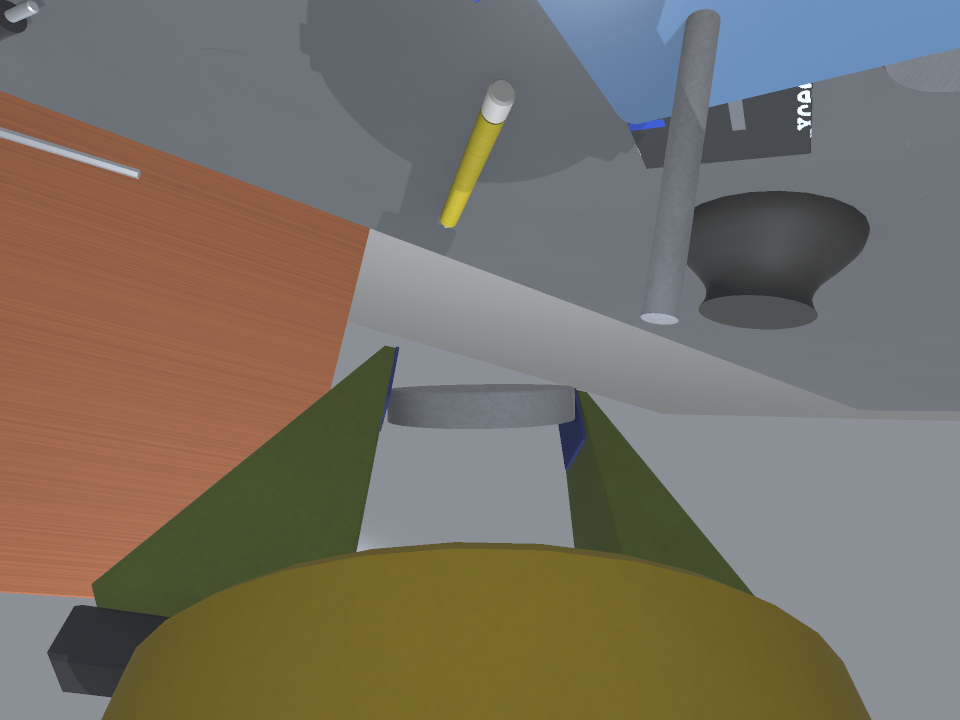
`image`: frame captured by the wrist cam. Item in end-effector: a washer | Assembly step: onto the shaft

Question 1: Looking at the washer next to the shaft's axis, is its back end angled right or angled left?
right
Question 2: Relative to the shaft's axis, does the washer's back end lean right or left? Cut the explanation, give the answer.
right
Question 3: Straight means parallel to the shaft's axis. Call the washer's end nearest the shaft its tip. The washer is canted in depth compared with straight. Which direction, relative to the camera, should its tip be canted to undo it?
Away from the camera
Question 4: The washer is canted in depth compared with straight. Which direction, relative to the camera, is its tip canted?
Toward the camera
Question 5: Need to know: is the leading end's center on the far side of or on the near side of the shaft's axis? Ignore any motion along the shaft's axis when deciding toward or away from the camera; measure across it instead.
far side
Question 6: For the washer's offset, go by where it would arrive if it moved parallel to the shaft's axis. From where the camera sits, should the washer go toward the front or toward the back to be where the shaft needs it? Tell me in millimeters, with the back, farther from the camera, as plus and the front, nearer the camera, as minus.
-19.5 mm
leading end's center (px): [480, 387]
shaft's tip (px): [659, 319]
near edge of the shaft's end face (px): [663, 314]
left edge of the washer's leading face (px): [391, 388]
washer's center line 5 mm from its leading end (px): [480, 411]
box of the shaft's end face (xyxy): [640, 313, 678, 324]
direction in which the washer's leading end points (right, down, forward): [-0.01, -1.00, 0.01]
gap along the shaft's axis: 14.5 mm
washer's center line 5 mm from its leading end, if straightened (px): [475, 411]
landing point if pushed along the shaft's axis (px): [493, 320]
